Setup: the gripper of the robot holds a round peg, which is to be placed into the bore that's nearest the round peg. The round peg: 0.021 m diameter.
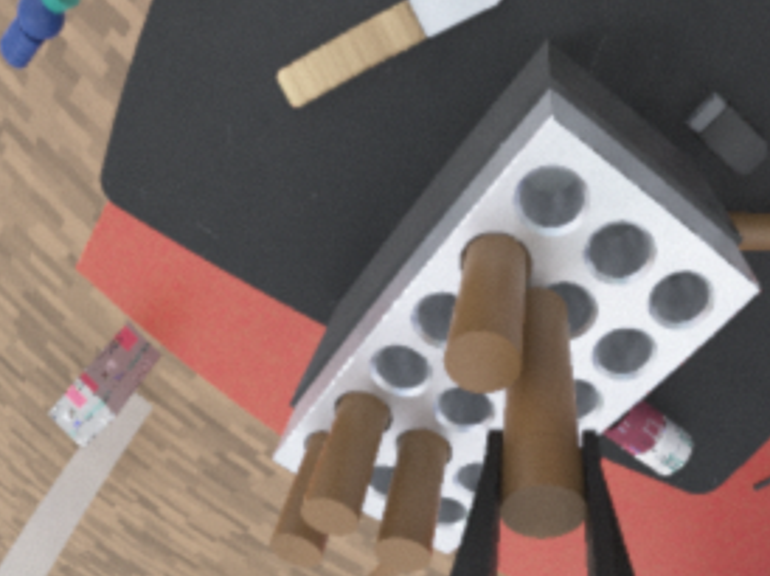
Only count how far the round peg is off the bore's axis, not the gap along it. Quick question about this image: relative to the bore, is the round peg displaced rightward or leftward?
It's displaced leftward.
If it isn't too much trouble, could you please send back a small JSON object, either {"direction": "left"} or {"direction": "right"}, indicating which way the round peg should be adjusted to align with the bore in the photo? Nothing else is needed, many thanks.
{"direction": "right"}
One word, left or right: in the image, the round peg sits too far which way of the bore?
left
